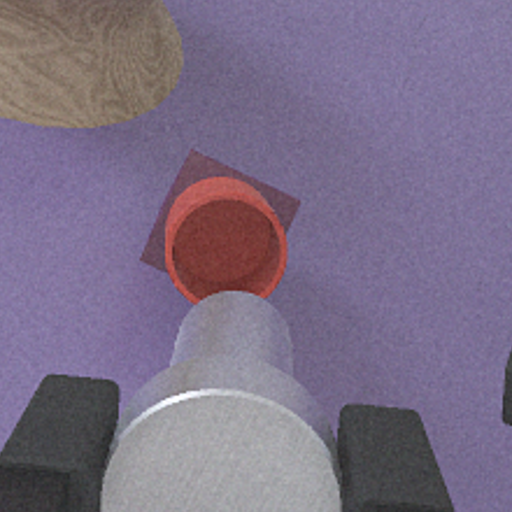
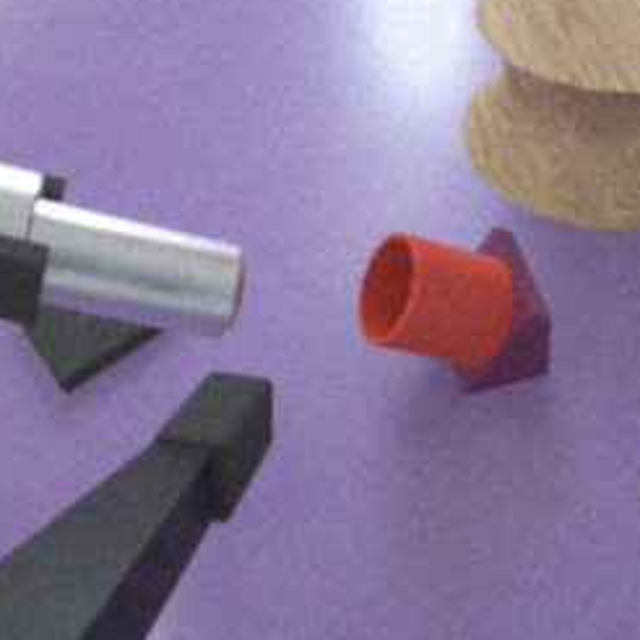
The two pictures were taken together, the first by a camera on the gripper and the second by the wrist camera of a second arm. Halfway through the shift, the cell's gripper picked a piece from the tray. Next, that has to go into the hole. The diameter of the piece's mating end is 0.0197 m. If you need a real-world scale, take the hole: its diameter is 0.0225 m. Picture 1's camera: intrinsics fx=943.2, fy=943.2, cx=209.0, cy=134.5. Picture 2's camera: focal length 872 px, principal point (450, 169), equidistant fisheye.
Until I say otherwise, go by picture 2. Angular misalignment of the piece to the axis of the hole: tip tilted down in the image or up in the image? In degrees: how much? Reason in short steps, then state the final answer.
Tip at (234, 293)
30 mm back along its center line: (89, 262)
If it were straight, that would be at (92, 256)
The difference has a component of 6.3 px down in the image
At about 5.14 px/mm, that's 6.3 / 5.14 = 1.2 mm
Its rear end leans asin(1.2 / 30) = 2° that way, so its tip points up in the image
So: Up, 2°

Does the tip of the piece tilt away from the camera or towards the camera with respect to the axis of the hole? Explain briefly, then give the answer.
If it were straight, the piece would be seen about 72° from end-on
It's seen about 78° from end-on
Its rear end leans 78 - 72 = 6° away from the camera, so its tip points towards the camera
So: Towards

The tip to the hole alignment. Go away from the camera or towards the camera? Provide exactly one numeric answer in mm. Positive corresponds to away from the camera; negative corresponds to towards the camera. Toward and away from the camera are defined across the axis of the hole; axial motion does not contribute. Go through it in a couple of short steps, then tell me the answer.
Picture 2: tip at (234, 293), hole at (385, 287)
Picture 1: tip at (234, 342), hole at (226, 252)
Let g be the gap along the axis, d the offset away from picture 2's camera, and s the offset downward in picture 2
s ≈ 8.7 mm
In picture 2 it looks 29.5 mm out along the axis: 0.89 g + 0.46 d - 0.01 s = 29.5
In picture 1 it looks -2.9 mm across the axis (right is positive): -1.0 d = -2.9
Solving: g = 31.7 mm, d = 2.9 mm
So: -2.9
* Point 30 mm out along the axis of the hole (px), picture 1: (236, 287)
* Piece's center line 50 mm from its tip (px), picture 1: (221, 491)
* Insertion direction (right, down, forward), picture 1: [-0.04, -0.08, 1.00]
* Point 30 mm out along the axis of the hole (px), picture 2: (257, 254)
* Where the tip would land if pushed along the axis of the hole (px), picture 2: (370, 325)
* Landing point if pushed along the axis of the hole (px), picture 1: (224, 296)
